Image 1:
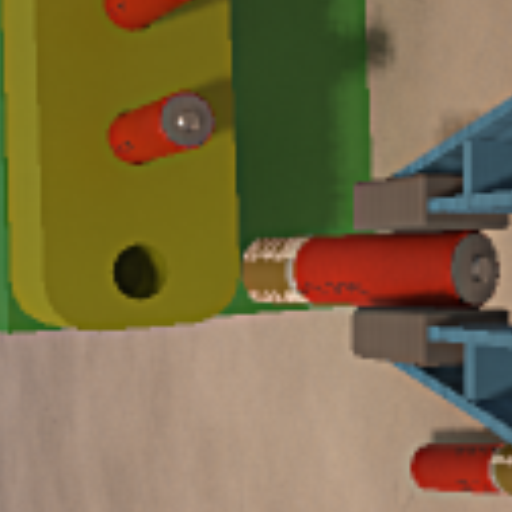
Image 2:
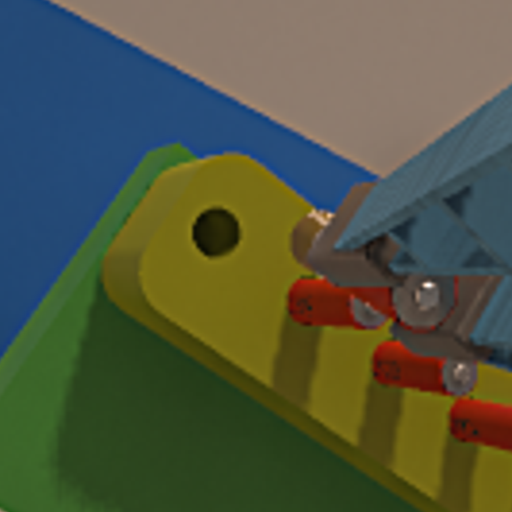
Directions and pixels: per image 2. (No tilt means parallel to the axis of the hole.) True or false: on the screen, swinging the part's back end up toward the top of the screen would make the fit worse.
False
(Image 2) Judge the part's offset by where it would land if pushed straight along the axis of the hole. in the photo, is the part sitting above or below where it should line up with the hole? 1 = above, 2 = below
2
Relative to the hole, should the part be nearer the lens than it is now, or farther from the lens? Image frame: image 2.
Farther
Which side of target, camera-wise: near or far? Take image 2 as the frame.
Near.
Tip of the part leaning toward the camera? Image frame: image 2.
No
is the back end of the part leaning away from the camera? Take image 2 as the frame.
no
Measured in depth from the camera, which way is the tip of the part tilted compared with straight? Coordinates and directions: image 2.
Away from the camera
